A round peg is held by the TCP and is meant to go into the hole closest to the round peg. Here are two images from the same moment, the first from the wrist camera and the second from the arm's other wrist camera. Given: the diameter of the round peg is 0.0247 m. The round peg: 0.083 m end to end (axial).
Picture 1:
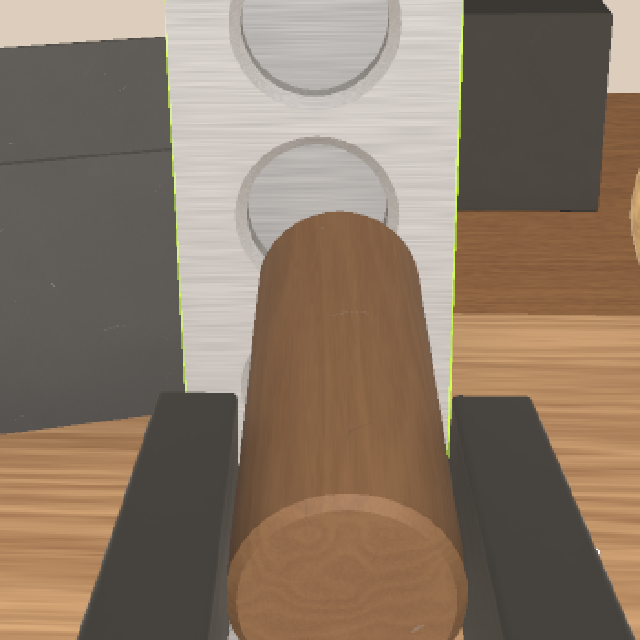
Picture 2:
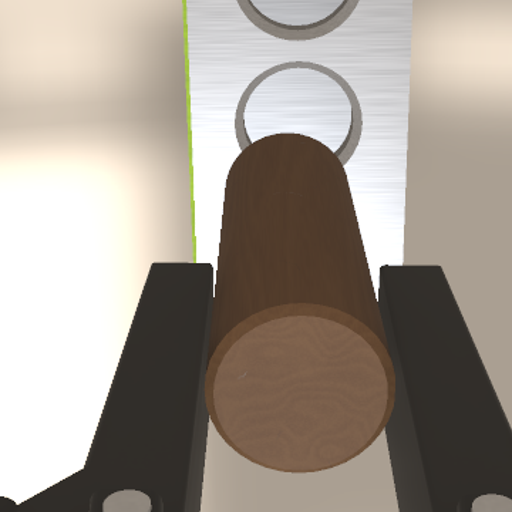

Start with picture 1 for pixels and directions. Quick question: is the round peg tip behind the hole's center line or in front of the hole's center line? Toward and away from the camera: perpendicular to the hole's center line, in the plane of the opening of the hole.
In front
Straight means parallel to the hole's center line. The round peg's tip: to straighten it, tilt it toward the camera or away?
Away, by 1.7°.
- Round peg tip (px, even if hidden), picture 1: (338, 284)
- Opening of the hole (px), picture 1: (316, 216)
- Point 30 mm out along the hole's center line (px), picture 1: (317, 275)
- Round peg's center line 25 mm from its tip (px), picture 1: (340, 354)
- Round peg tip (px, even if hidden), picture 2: (286, 191)
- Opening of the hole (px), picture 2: (298, 124)
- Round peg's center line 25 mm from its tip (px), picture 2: (289, 235)
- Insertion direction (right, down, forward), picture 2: [0.01, -0.38, 0.93]
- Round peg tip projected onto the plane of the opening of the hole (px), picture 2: (284, 133)
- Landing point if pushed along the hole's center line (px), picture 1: (335, 205)
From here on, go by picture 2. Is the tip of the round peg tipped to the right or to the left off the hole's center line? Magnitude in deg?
0.4° left
